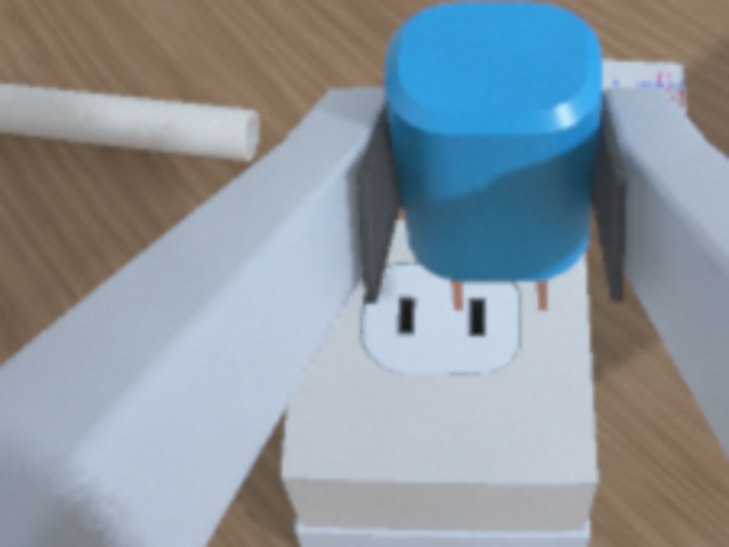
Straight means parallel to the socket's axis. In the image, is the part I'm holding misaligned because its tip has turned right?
Yes
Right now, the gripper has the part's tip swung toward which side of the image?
Right
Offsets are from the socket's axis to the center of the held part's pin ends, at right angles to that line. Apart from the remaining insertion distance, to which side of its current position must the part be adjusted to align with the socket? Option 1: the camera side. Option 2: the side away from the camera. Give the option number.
2
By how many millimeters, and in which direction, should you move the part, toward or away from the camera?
12.0 mm away from the camera
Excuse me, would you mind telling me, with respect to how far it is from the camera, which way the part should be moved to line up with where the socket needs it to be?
Farther from the camera
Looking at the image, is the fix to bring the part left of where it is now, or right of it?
The fix is to bring it left.
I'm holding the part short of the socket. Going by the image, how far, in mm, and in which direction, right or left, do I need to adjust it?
9.8 mm, left
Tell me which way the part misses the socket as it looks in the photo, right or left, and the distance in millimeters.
Right, 9.8 millimeters
